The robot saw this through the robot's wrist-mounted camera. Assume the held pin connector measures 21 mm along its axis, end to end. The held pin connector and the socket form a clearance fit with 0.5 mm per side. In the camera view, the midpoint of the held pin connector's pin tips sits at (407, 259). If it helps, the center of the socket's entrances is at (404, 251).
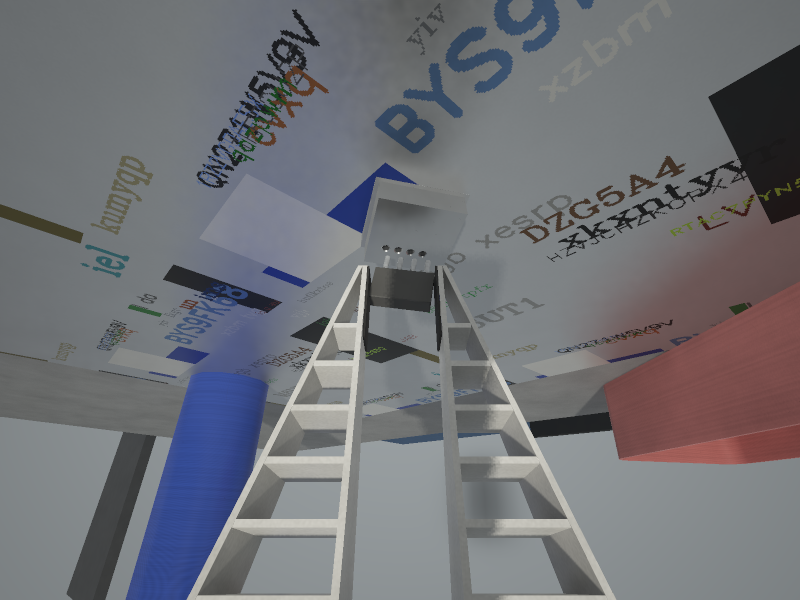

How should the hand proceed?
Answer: Swing the held pin connector's back end 9° right, pivoting on its leading end. Roll it 14° clockwise, as seen from its back end. Shift the held pin connector 1.3 mm left and 5.5 mm away from the camera. Then guide it straight in.
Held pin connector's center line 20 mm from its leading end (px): (399, 301)
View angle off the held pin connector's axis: 48°
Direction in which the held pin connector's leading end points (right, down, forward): [0.14, -0.78, 0.61]
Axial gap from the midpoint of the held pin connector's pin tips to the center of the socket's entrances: 9.8 mm
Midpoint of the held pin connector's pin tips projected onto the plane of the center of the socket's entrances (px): (407, 241)
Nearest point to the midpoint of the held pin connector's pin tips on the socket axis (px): (404, 269)
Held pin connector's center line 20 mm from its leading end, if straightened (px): (409, 301)
